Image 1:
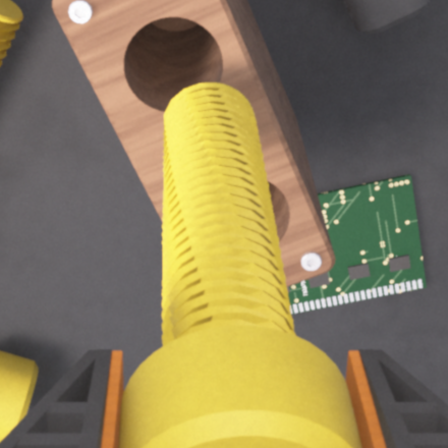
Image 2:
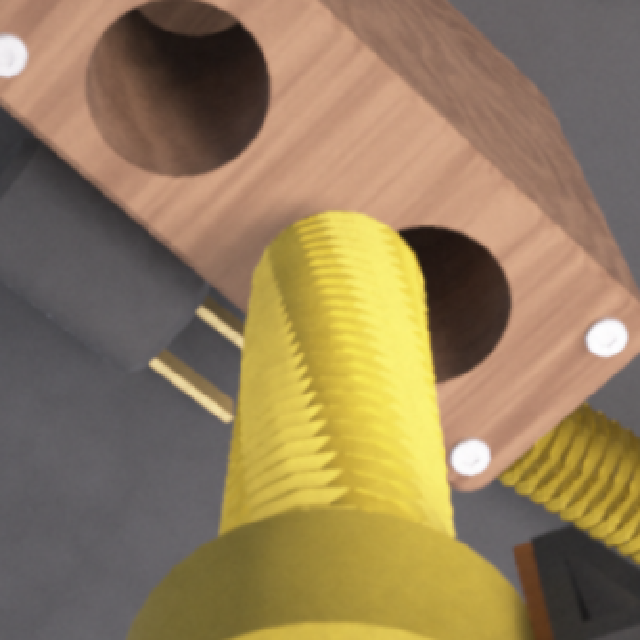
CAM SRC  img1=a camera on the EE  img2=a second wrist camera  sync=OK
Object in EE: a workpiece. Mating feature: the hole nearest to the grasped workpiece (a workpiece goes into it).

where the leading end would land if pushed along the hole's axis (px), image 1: [208, 109]
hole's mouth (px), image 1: [173, 66]
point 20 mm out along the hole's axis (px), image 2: [438, 380]
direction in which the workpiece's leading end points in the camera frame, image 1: [-0.02, -0.55, 0.84]
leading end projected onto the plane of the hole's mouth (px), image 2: [334, 261]
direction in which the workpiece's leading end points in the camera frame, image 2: [0.05, -0.39, 0.92]
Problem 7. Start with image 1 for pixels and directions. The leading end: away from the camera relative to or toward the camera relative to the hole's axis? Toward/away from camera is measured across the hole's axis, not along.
away
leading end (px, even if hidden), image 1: [209, 123]
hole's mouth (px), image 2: [423, 307]
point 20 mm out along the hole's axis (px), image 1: [172, 99]
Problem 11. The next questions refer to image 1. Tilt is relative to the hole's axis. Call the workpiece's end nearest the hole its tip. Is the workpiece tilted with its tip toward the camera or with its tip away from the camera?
It's tilted 5° with its tip toward the camera.
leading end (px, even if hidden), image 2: [337, 288]
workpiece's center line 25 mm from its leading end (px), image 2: [336, 370]
